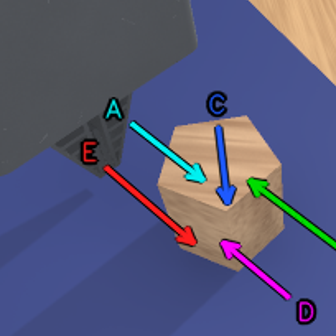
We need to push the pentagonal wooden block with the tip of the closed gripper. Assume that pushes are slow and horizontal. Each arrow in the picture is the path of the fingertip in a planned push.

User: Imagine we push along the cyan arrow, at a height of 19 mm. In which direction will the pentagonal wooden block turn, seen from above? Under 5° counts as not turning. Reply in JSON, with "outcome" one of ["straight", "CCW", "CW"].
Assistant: {"outcome": "straight"}
